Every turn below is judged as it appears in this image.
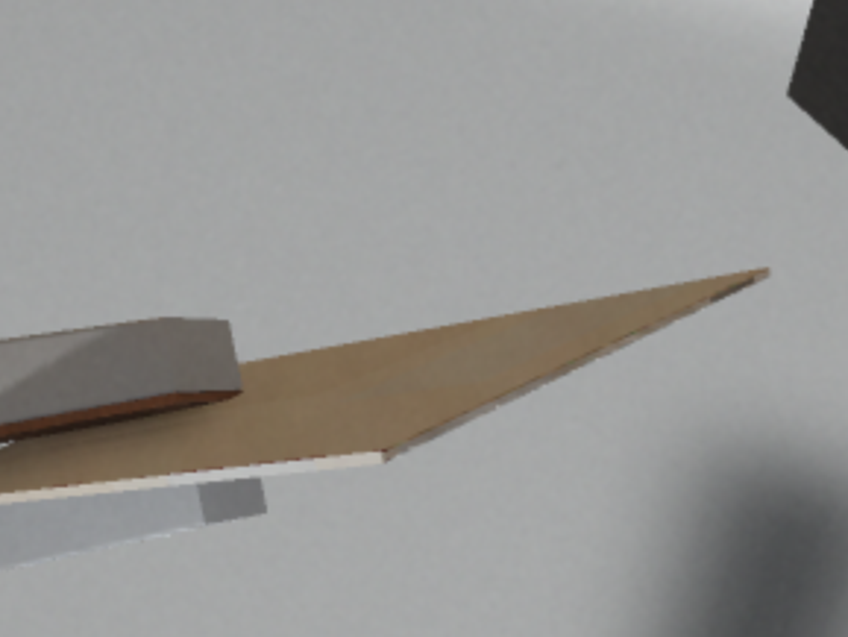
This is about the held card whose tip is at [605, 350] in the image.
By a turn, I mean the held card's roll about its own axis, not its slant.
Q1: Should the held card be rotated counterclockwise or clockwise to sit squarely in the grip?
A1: clockwise
